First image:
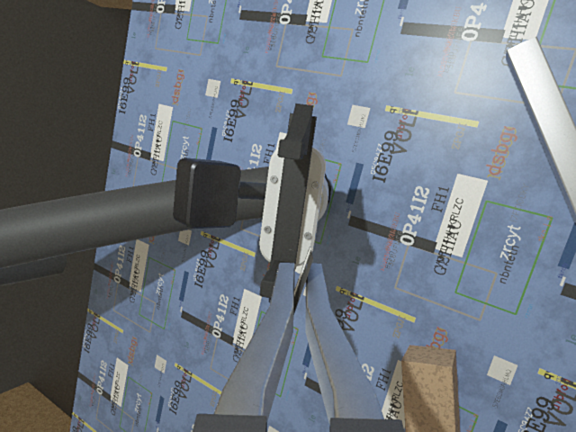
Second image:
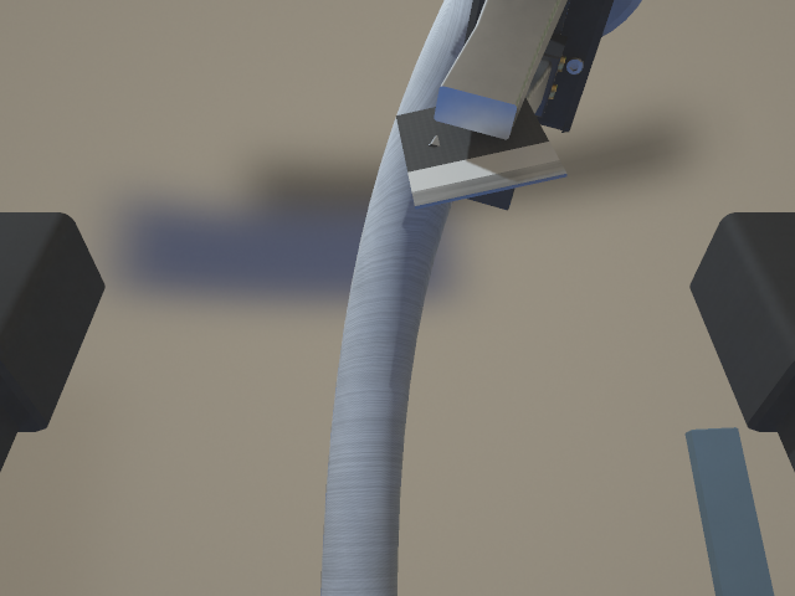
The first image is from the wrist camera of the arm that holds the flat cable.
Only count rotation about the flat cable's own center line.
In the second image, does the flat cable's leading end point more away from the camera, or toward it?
toward

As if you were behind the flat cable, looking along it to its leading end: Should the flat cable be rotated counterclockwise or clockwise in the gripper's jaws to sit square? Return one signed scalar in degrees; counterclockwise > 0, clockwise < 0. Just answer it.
+18

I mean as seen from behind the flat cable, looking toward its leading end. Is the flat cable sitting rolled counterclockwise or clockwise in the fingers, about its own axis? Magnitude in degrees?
18° clockwise

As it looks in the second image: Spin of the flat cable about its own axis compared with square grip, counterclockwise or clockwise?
counterclockwise
